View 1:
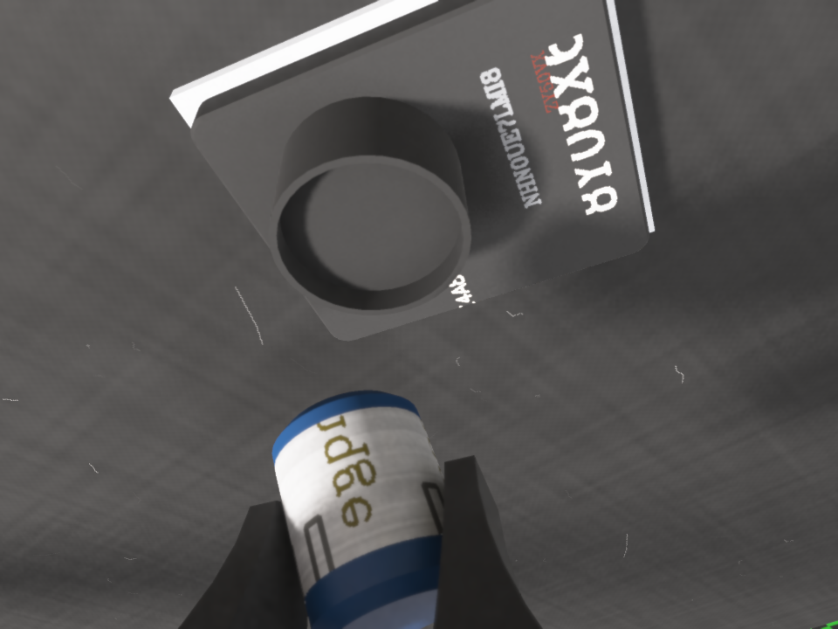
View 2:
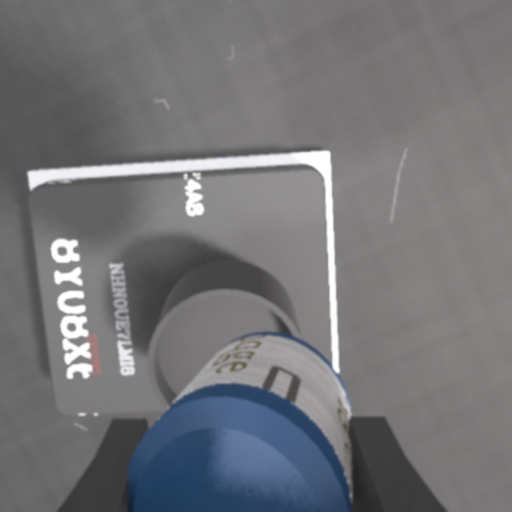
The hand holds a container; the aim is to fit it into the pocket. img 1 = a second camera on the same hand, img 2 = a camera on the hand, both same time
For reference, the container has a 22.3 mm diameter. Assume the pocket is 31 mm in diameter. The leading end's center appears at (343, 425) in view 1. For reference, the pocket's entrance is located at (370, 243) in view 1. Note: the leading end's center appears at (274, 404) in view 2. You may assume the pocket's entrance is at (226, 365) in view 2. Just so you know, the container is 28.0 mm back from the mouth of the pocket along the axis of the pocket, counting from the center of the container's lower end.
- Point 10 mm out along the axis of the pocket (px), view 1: (370, 284)
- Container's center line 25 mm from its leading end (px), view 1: (393, 590)
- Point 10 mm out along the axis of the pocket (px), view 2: (225, 394)
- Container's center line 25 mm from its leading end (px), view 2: (234, 508)
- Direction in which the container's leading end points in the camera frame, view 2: [0.25, 0.07, 0.97]
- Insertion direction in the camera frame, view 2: [0.02, -0.14, 0.99]
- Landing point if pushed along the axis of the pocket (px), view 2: (265, 319)
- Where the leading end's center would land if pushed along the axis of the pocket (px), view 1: (349, 298)
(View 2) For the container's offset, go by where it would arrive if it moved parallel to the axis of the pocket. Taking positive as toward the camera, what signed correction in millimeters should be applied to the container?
-10 mm
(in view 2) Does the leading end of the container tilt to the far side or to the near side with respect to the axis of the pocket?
Far side
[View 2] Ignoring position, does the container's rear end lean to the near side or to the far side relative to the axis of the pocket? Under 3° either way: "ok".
Near side
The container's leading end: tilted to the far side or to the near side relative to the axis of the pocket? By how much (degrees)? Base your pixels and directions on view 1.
Near side, 6°
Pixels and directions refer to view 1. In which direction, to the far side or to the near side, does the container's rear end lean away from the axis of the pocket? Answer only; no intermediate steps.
Far side
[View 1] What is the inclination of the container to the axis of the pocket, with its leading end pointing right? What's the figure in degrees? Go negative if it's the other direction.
-17
